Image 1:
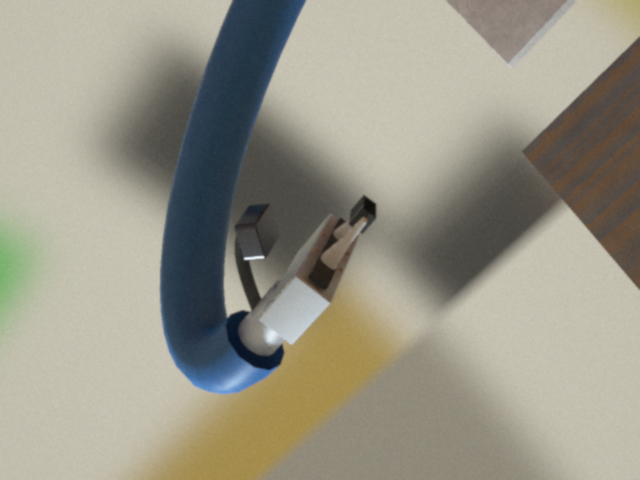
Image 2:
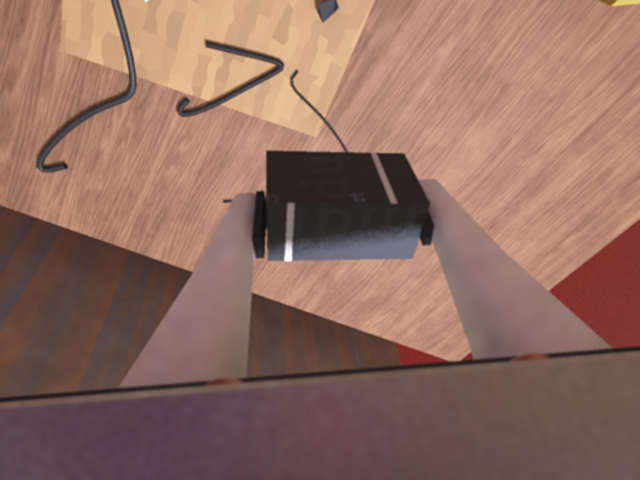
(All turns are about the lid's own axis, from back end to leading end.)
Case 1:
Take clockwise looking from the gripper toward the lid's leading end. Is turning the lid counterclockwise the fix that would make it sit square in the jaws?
yes

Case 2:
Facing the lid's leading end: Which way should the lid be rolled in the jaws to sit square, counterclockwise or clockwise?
clockwise
